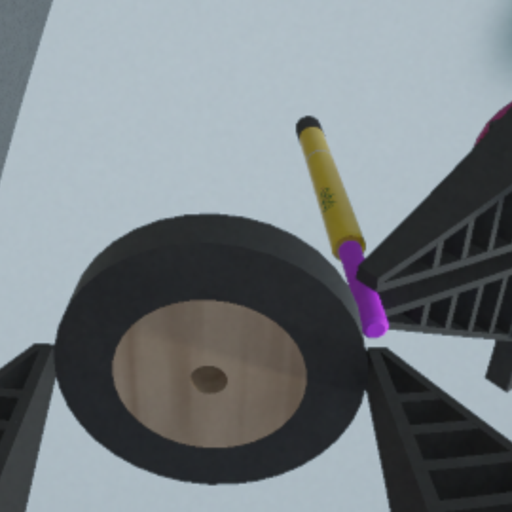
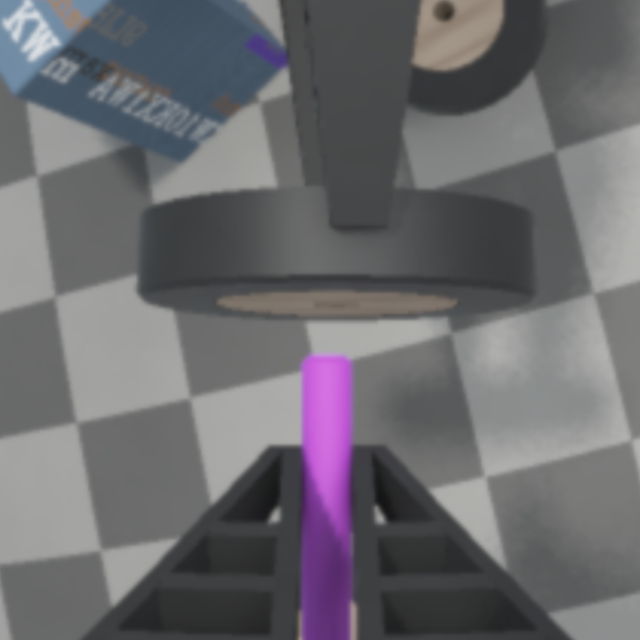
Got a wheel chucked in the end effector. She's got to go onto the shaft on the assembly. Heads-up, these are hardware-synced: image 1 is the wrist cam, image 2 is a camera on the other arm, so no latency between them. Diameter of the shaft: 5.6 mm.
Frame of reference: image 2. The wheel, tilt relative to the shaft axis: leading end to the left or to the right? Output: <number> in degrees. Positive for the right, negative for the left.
0

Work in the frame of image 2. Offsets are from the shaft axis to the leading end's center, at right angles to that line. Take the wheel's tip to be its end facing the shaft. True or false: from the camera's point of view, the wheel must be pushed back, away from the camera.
False

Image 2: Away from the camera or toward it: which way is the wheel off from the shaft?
away

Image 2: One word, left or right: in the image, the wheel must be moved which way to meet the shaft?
left

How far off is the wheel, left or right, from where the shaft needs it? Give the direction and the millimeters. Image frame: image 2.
1 mm right

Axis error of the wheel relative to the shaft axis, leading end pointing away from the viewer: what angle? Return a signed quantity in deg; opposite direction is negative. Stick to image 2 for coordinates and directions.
-4
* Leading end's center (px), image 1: [213, 342]
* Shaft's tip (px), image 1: [375, 330]
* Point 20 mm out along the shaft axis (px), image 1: [396, 394]
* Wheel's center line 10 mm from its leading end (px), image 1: [209, 375]
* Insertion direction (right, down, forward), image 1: [0.01, -0.30, 0.95]
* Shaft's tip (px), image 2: [327, 354]
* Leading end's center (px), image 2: [336, 304]
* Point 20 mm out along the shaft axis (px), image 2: [327, 177]
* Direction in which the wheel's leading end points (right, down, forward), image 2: [-0.01, 0.95, -0.30]
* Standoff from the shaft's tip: 7 mm
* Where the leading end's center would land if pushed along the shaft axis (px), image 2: [336, 352]
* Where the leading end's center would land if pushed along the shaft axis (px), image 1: [213, 322]

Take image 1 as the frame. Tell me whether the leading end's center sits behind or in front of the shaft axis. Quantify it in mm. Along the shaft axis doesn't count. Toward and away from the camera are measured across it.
9 mm in front
